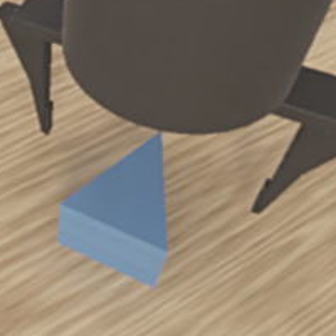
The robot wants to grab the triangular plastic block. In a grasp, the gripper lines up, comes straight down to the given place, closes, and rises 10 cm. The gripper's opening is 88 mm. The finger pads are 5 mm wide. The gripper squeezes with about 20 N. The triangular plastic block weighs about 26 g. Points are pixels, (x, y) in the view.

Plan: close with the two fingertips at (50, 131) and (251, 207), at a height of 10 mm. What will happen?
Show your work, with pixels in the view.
Way in: clear.
The fingers overlap it by 18 mm from their tips.
Width at the pads: 6 mm
Once gripped, the pads press on it about 20° from head-on.
Weight: about 26 g
Center of mass: (125, 212), 27 mm horizontally from the middle of where it's gripped
The pads can hold that.
Answer: It's held firmly, and lifts cleanly.
